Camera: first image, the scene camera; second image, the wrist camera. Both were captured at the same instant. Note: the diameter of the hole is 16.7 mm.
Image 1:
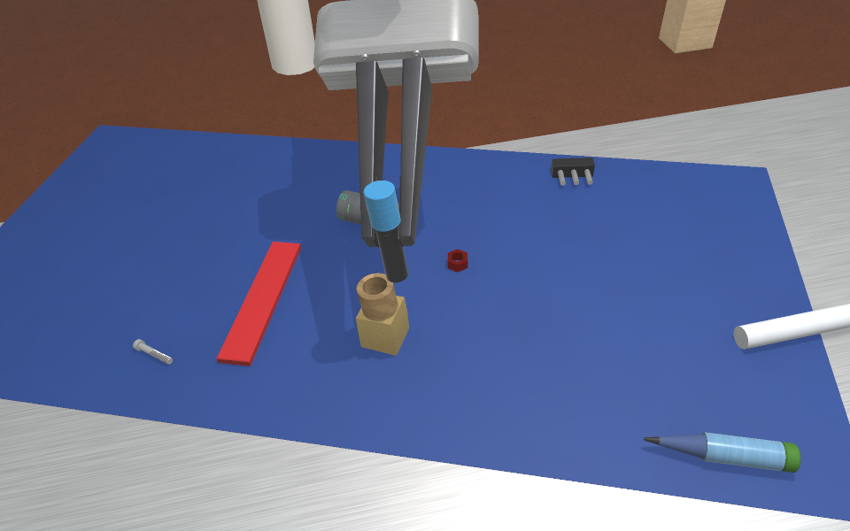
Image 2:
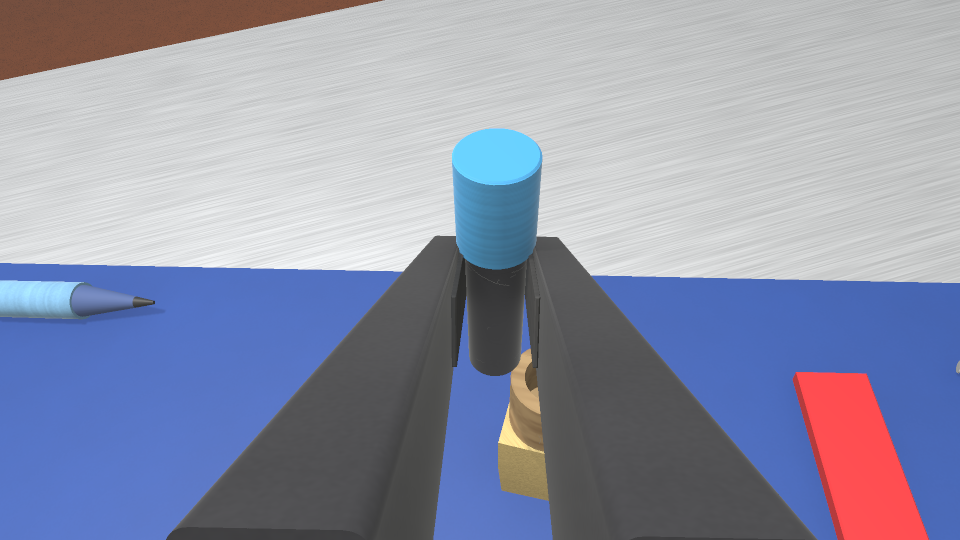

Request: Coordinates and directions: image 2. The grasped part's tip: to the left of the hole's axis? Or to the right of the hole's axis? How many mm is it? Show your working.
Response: Tip at (494, 354), hole at (553, 377)
Gap along the axis ≈ 10.4 mm
Pushed straight in, it lands at (494, 374)
Its miss has a component of 59.1 px to the left
Scale that way ≈ 3.47 px/mm
Offset = 59.1 / 3.47 = 17.0 mm
Answer: 17.0 mm left
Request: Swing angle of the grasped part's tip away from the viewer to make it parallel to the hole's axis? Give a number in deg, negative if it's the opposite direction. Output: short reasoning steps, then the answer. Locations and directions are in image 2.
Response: If it were straight, the grasped part would be seen about 35° from end-on
It's seen about 35° from end-on
Its tail end leans 35 - 35 = 0°
Answer: 0
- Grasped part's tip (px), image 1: (397, 274)
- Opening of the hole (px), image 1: (374, 285)
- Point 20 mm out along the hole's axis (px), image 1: (369, 264)
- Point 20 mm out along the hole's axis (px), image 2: (559, 336)
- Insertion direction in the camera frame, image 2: [0.01, 0.67, 0.74]
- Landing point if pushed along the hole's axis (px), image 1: (399, 286)
